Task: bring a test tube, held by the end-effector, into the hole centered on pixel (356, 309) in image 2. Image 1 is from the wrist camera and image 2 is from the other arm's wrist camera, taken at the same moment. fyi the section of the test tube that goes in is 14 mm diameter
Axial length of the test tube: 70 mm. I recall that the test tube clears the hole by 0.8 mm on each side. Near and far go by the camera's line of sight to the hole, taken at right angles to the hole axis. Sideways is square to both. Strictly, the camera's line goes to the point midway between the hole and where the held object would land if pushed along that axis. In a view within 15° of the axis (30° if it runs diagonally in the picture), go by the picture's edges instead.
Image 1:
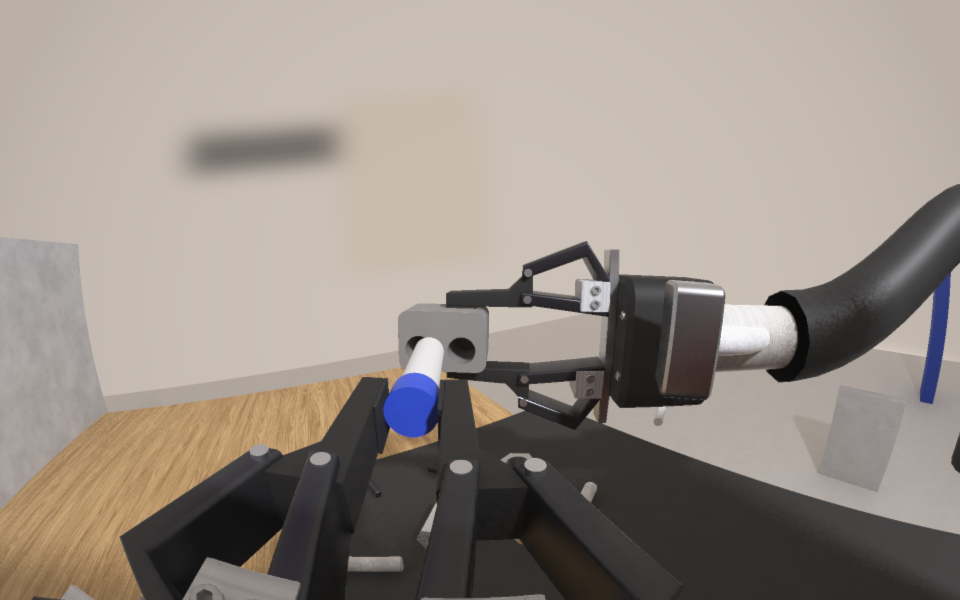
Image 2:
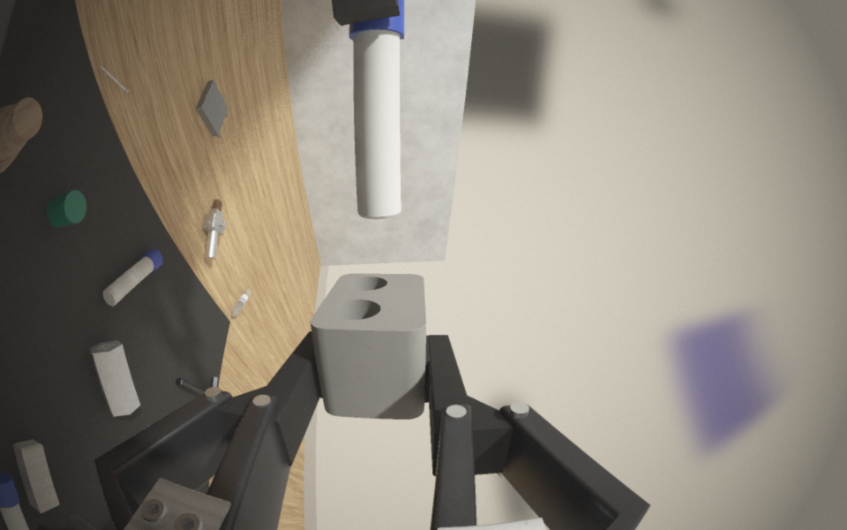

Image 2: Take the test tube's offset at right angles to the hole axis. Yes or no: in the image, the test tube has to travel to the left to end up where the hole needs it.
Yes
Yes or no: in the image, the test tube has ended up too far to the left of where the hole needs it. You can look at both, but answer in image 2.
No
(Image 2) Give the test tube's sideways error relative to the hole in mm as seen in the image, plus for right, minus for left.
+8.4 mm
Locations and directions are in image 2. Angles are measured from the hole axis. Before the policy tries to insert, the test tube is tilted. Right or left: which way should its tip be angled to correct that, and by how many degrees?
Left, 2 degrees
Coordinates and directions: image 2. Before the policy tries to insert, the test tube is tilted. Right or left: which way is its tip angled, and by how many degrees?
Right, 2 degrees
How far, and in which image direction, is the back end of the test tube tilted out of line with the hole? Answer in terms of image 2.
2° to the left
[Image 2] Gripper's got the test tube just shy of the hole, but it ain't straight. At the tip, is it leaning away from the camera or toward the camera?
Away
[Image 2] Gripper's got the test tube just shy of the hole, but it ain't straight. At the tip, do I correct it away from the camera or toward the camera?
Toward
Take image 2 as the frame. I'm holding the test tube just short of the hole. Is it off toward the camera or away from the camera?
It's off away from the camera.
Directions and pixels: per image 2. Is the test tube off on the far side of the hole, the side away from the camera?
Yes
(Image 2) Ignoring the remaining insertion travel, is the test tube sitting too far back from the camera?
Yes.
